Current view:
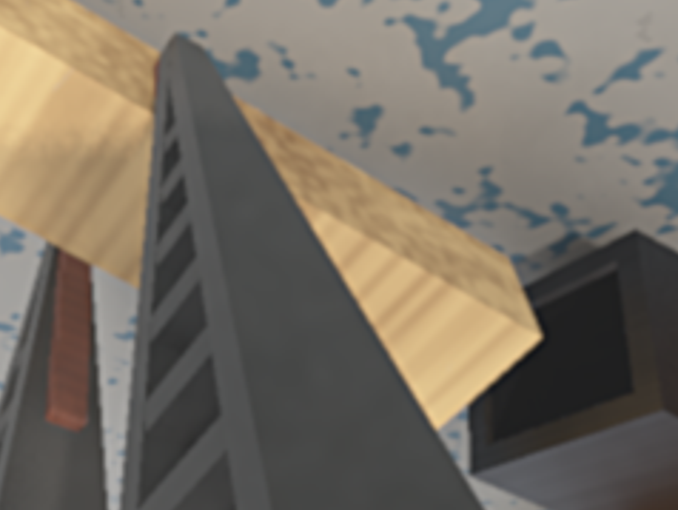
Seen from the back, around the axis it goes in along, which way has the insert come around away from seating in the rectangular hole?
Counterclockwise
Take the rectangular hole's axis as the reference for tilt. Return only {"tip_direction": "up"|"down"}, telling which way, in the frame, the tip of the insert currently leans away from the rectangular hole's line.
{"tip_direction": "down"}
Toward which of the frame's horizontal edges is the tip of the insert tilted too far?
Toward the bottom edge
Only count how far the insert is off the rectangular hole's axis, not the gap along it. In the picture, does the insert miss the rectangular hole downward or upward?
It misses downward in the picture.
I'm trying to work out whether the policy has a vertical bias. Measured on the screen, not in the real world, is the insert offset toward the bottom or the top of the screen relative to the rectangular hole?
Bottom
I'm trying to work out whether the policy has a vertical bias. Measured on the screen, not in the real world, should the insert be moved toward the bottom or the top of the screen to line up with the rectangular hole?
Top
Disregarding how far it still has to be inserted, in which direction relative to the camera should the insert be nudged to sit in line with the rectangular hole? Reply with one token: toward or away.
toward
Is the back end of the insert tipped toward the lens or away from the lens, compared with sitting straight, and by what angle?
Away from the lens, 3°
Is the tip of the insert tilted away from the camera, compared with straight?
No
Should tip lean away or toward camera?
away
